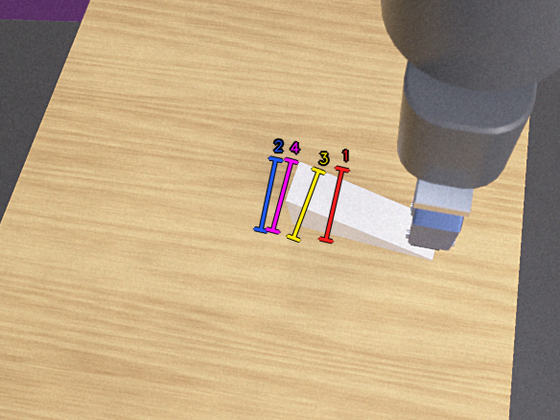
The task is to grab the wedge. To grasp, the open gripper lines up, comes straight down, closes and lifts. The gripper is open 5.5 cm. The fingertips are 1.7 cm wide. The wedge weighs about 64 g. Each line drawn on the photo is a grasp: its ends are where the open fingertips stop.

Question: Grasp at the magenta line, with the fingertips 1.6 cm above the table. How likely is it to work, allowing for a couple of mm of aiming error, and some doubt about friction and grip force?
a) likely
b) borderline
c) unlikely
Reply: c
